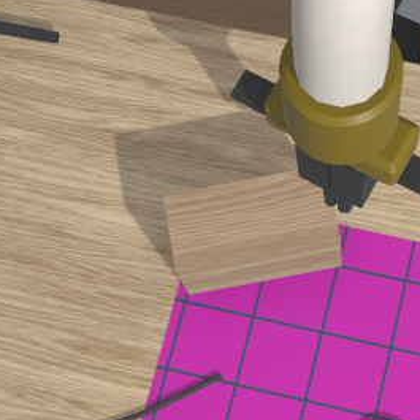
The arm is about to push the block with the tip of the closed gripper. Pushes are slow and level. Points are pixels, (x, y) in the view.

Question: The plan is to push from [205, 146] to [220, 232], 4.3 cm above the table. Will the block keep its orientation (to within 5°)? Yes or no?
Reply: No
